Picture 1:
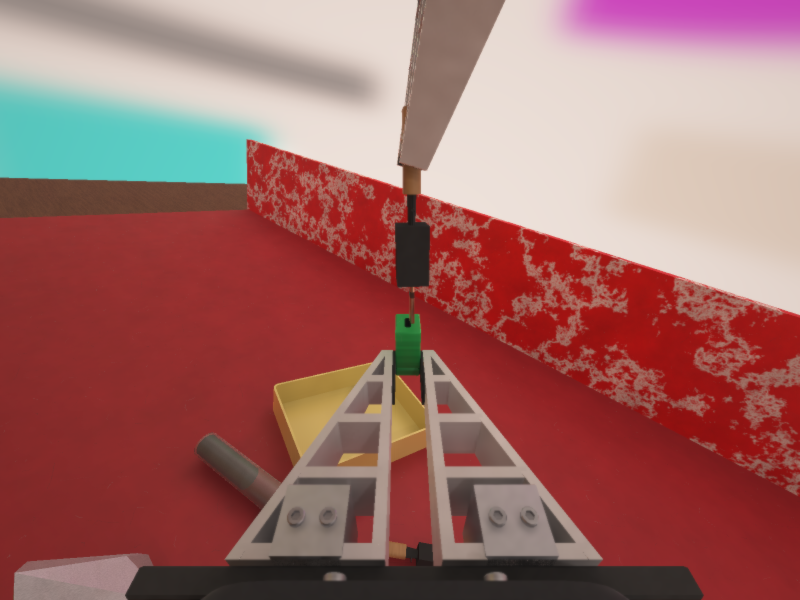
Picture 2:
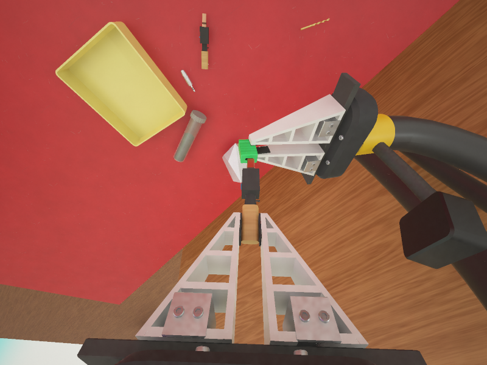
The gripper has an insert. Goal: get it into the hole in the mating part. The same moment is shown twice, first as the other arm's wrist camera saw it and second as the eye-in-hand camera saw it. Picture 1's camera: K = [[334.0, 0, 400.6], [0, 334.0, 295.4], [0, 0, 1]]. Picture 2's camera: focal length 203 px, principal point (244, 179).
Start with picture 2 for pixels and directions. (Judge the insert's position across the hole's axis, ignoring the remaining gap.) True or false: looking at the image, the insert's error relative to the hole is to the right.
True
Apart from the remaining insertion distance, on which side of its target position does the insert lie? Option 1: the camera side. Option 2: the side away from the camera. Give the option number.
1
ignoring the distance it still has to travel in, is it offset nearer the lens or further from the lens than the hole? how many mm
nearer the lens, 1 mm
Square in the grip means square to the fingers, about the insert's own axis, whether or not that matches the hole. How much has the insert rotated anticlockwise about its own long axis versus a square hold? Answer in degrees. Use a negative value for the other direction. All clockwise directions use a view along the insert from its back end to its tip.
0.0
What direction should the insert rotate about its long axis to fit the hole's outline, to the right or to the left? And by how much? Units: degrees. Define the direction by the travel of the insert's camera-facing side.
3.4 degrees right
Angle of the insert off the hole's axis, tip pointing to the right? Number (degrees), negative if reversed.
8.4
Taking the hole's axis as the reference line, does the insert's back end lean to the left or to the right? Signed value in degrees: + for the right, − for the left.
-8.4
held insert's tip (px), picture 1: (411, 320)
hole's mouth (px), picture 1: (407, 322)
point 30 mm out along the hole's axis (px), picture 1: (408, 258)
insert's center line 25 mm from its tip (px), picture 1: (411, 264)
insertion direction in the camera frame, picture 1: [0.00, 0.89, 0.46]
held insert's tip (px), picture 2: (250, 159)
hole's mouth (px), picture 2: (249, 159)
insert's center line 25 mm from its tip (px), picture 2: (250, 179)
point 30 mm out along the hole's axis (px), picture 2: (253, 183)
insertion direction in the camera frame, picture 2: [-0.12, -0.76, 0.64]
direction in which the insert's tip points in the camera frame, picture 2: [0.03, -0.77, 0.64]
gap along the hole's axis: 2 mm
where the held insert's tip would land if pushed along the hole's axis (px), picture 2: (250, 157)
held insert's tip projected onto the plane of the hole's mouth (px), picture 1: (411, 324)
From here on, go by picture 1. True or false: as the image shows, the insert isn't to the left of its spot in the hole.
True
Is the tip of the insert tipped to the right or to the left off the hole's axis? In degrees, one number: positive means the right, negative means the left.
1.0
